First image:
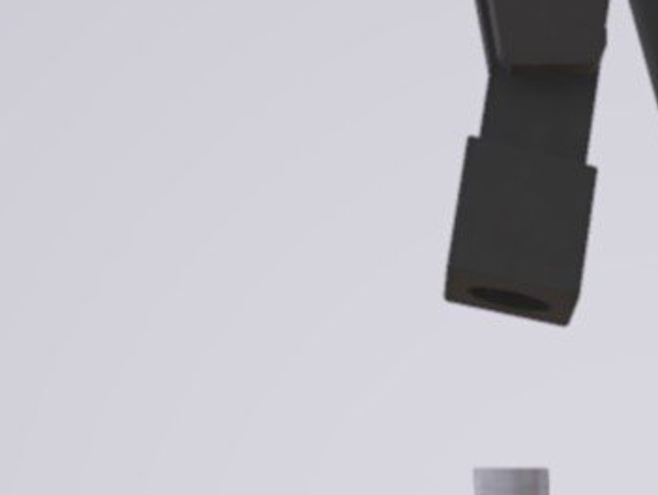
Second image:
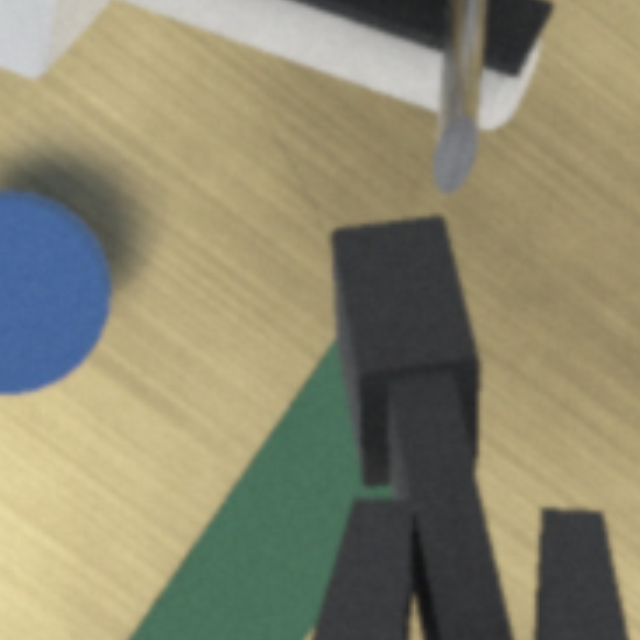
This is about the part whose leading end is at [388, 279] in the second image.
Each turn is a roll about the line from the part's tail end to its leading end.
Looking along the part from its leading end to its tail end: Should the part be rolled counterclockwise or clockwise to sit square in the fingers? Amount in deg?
counterclockwise, 1°
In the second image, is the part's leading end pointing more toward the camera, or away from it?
away
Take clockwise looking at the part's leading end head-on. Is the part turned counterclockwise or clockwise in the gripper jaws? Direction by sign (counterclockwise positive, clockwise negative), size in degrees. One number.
-1
